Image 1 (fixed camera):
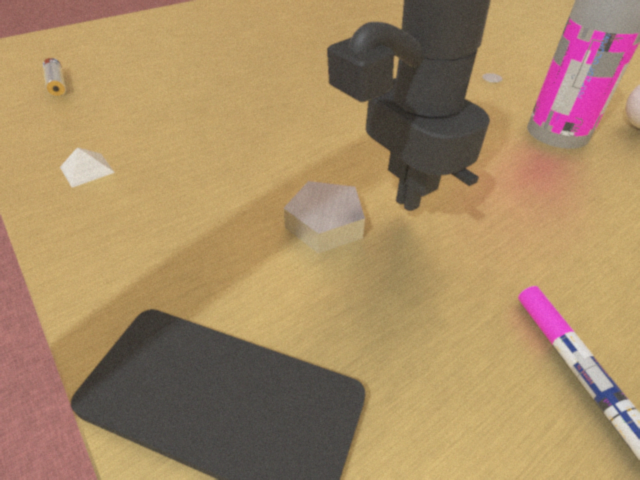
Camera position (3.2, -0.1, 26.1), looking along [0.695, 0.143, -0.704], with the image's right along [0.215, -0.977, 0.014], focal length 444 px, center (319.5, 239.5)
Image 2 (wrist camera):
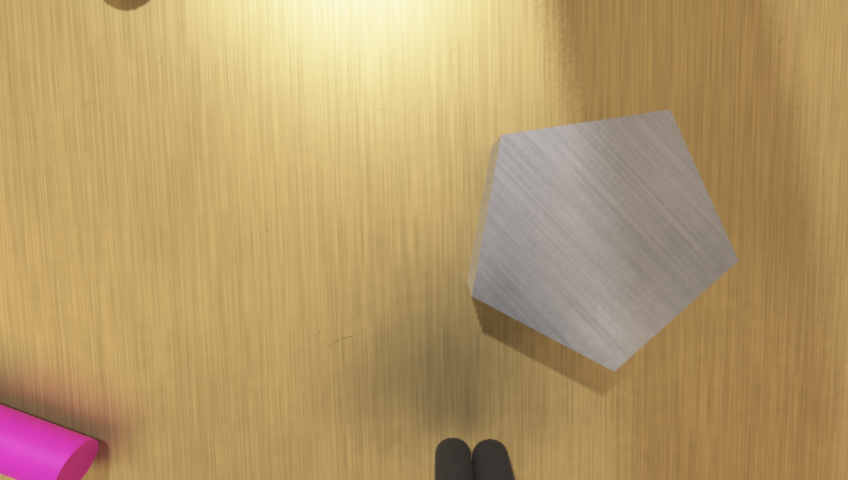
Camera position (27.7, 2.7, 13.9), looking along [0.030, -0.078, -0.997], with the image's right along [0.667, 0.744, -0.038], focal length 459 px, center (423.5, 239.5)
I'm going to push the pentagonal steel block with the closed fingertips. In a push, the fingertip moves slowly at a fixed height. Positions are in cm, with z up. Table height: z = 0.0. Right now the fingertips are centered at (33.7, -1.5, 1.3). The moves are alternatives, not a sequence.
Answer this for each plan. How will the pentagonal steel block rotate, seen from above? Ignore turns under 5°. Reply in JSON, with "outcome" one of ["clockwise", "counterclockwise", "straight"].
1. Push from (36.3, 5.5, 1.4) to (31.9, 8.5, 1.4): {"outcome": "counterclockwise"}
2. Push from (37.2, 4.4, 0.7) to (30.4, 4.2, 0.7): {"outcome": "clockwise"}
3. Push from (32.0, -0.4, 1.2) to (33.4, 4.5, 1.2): {"outcome": "counterclockwise"}
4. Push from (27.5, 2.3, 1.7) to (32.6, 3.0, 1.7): {"outcome": "counterclockwise"}
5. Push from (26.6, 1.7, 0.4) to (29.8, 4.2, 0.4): {"outcome": "straight"}
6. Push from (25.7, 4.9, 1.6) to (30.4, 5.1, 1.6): {"outcome": "straight"}
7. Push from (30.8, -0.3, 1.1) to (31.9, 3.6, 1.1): {"outcome": "counterclockwise"}
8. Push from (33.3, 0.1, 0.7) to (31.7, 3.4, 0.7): {"outcome": "straight"}
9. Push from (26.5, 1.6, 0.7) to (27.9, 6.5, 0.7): {"outcome": "clockwise"}
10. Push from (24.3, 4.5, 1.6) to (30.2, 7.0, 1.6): {"outcome": "clockwise"}
